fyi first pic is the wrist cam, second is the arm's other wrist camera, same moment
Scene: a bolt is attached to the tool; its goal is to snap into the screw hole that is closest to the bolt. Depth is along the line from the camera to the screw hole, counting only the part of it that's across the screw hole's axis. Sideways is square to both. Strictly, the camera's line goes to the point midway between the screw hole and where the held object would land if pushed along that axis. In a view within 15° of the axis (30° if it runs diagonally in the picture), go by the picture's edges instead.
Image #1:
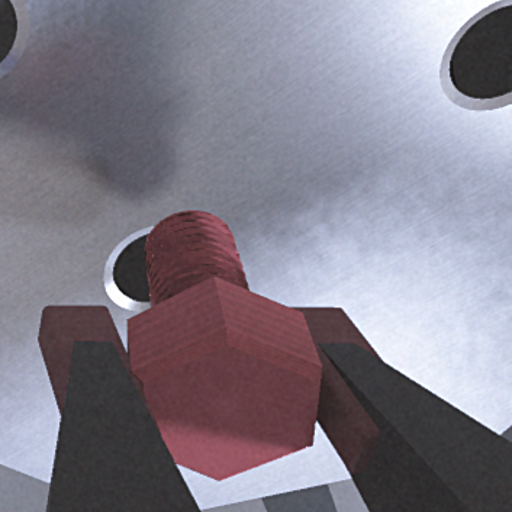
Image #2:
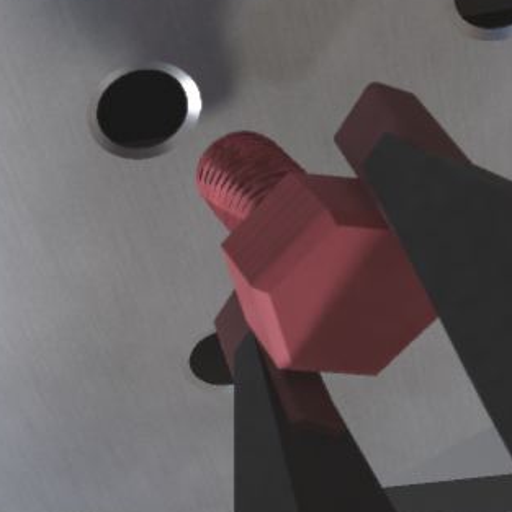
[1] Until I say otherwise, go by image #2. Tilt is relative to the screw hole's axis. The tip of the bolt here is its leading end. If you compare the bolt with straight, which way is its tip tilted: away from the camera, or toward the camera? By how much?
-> Away from the camera, 8 degrees

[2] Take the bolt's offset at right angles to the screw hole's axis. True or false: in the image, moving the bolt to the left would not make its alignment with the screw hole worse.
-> True

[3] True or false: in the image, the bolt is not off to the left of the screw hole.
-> True

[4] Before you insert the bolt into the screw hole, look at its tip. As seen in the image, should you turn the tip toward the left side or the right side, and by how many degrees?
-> The right side, 8 degrees

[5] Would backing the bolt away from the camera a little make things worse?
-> Yes
